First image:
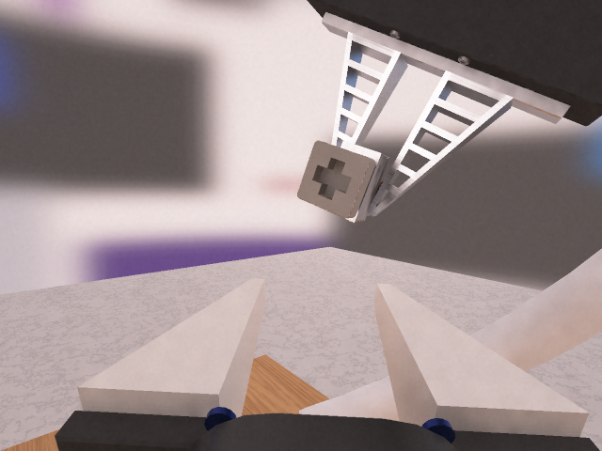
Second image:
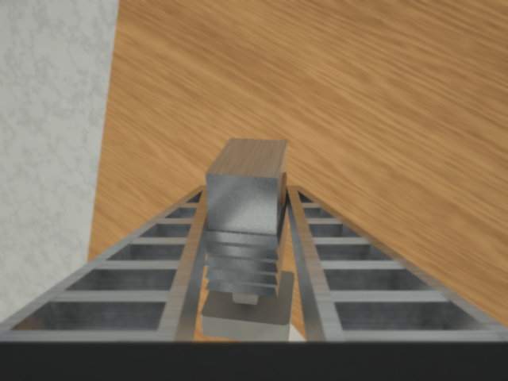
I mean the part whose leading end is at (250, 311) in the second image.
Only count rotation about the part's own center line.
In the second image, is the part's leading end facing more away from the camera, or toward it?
Away
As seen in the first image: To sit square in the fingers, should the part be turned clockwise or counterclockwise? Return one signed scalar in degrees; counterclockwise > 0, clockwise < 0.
-9
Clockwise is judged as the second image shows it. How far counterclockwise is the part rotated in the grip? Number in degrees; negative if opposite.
-9
